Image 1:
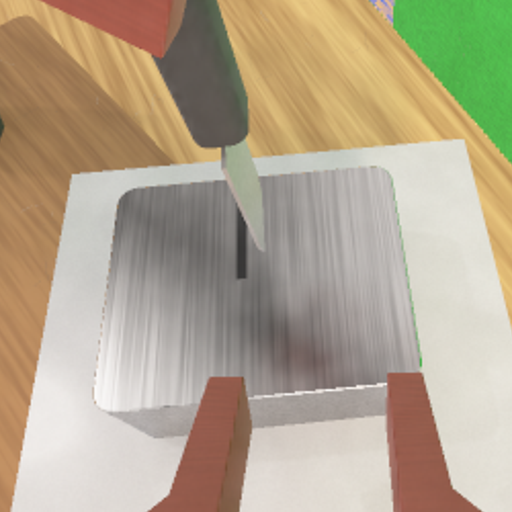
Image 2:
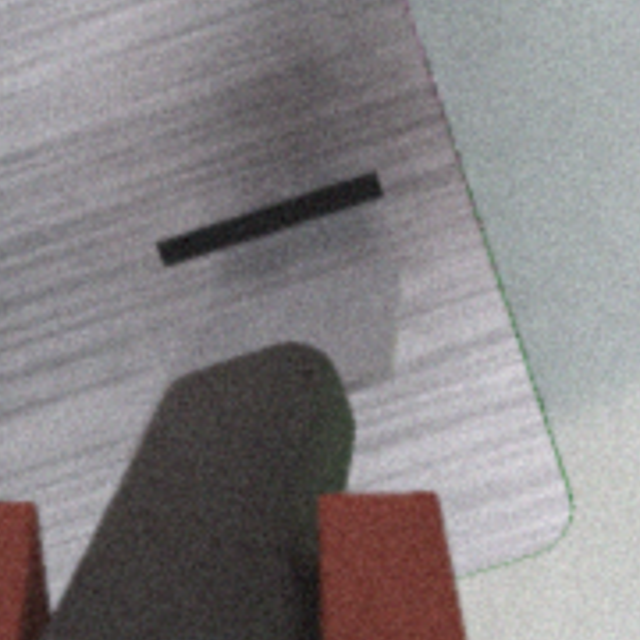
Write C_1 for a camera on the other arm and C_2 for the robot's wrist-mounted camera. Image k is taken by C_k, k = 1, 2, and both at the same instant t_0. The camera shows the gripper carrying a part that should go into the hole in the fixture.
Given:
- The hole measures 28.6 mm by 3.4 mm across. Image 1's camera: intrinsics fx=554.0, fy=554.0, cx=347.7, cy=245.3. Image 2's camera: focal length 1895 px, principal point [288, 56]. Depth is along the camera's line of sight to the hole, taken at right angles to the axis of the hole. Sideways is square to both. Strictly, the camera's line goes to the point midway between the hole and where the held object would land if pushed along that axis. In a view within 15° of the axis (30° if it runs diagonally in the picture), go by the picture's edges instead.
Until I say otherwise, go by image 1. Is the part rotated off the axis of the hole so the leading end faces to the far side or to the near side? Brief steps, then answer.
If it were straight, the part would be seen about 33° from end-on
It's seen about 31° from end-on
Its tail end leans 33 - 31 = 2° to the near side, so its leading end points to the far side
Answer: Far side
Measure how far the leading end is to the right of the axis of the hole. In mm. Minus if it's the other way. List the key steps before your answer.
Leading end at [262, 221], hole at [241, 238]
Gap along the axis ≈ 6.6 mm
Pushed straight in, it lands at [265, 232]
Its miss has a component of 24.9 px right
Scale that way ≈ 3.14 px/mm
Offset = 24.9 / 3.14 = 7.9 mm
Answer: 7.9
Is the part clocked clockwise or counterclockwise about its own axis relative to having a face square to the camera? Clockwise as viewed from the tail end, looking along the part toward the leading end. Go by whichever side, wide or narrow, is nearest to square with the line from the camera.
Clockwise
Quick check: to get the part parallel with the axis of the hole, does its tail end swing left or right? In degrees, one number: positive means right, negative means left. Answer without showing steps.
2
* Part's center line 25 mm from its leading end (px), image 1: [245, 177]
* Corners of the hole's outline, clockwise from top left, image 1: [236, 202], [246, 201], [247, 278], [236, 279]
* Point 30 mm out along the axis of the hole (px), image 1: [220, 184]
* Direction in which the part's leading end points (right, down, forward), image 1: [0.05, 0.44, 0.90]
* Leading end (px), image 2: [301, 288]
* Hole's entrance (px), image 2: [269, 219]
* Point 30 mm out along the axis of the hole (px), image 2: [257, 282]
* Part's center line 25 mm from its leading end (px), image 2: [282, 346]
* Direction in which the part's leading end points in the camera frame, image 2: [0.09, -0.12, 0.99]
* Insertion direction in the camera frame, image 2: [0.03, -0.14, 0.99]
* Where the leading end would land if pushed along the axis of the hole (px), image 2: [302, 274]
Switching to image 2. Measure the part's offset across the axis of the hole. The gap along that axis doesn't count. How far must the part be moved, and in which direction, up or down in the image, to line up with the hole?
6.9 mm up
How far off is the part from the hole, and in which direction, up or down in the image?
6.9 mm down
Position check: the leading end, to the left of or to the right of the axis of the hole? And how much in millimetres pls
Right, 4.0 mm
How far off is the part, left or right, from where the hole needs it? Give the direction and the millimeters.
4.0 mm right
